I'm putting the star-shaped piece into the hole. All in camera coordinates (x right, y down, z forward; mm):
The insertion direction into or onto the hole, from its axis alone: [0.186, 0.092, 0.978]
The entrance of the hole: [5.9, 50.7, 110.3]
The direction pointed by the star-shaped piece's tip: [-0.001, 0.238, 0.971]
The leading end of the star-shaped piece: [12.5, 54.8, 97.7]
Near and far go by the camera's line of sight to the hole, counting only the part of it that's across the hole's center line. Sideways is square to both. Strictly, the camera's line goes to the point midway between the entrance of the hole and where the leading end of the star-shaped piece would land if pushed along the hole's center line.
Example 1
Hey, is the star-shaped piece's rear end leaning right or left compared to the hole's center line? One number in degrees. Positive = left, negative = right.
-8
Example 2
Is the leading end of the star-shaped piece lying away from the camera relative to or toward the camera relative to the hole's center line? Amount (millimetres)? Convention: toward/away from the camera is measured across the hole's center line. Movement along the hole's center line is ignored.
Away, 3 mm
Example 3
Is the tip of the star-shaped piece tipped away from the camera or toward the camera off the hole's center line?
Away
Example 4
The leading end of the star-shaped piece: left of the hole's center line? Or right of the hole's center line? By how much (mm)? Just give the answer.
Right, 10 mm
